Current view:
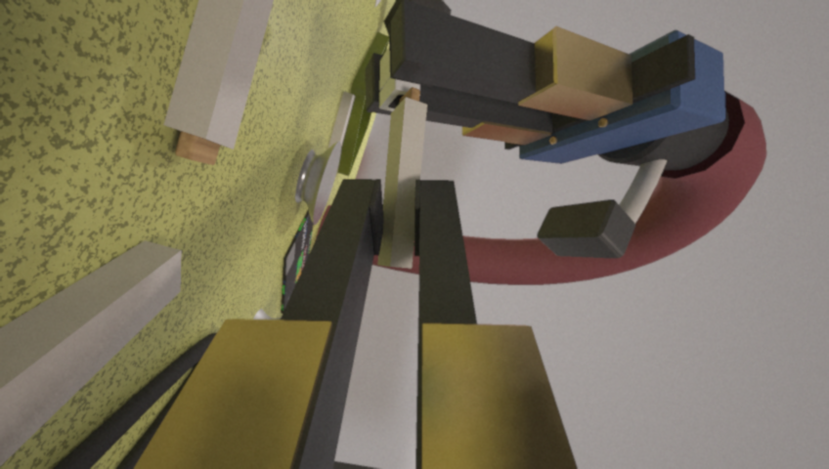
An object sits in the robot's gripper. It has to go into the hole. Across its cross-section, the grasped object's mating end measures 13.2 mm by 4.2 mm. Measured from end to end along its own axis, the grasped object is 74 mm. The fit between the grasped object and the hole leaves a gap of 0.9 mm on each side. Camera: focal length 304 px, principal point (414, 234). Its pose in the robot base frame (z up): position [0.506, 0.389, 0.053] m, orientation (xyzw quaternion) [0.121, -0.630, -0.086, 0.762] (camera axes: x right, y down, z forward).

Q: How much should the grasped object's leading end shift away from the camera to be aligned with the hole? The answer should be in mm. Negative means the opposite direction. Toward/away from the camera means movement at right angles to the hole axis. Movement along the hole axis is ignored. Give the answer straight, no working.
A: 8

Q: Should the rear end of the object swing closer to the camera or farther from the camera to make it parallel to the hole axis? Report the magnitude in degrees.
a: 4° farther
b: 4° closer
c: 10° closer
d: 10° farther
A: a

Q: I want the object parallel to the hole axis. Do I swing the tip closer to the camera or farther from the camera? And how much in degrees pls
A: 4° closer

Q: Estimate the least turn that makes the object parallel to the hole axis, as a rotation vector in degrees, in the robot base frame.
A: [5, -1, 3]

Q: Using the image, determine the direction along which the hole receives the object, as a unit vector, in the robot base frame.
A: [0.00, -0.96, -0.27]

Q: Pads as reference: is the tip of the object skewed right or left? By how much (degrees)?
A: 4° right

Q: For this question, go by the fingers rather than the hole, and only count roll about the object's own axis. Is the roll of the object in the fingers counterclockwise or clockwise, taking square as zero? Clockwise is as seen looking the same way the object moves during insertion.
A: clockwise

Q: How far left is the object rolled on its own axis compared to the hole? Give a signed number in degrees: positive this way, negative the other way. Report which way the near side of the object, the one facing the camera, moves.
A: -1

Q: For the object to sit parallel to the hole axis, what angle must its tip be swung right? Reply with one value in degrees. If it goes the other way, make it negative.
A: -4

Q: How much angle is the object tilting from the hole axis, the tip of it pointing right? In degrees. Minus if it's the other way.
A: 4

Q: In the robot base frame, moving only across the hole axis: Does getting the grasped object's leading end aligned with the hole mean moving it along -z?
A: yes

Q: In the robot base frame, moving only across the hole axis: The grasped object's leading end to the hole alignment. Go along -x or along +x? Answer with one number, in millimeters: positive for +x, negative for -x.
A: -9

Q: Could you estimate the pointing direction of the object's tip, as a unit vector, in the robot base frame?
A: [-0.05, -0.98, -0.20]
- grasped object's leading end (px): (409, 95)
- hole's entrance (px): (398, 102)
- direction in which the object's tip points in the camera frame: [0.08, -0.99, 0.09]
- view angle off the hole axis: 65°

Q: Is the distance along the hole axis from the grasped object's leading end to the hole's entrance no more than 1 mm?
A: yes
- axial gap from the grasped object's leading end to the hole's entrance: 1 mm
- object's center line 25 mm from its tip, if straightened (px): (408, 152)
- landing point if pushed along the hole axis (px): (409, 93)
